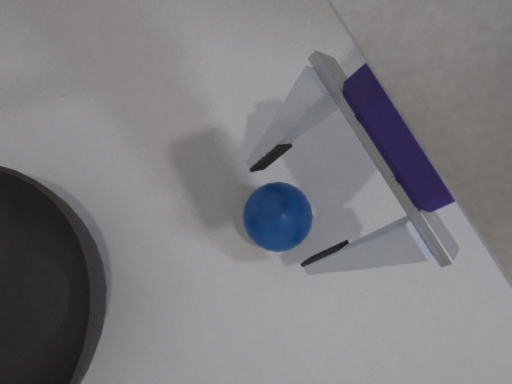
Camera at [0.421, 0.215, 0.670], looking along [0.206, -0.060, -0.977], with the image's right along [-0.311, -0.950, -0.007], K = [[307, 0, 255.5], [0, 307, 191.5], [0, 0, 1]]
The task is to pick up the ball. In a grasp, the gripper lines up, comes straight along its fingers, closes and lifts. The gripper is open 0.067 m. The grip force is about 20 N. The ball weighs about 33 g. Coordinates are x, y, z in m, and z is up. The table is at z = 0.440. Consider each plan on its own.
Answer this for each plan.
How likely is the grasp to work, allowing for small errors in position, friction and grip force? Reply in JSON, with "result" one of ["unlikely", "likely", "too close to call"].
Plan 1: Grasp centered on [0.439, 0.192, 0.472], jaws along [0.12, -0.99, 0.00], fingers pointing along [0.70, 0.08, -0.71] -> {"result": "too close to call"}
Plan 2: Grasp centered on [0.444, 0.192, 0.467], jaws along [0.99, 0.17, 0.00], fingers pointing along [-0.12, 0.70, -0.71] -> {"result": "likely"}
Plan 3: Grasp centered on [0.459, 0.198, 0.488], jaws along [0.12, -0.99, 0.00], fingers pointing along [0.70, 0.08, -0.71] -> {"result": "unlikely"}
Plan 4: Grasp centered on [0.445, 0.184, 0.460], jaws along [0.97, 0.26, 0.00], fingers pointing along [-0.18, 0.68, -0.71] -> {"result": "likely"}
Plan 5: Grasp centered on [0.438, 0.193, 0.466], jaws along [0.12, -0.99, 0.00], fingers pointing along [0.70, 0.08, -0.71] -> {"result": "likely"}
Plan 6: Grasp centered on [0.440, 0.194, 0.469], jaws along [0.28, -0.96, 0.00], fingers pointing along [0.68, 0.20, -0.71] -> {"result": "likely"}
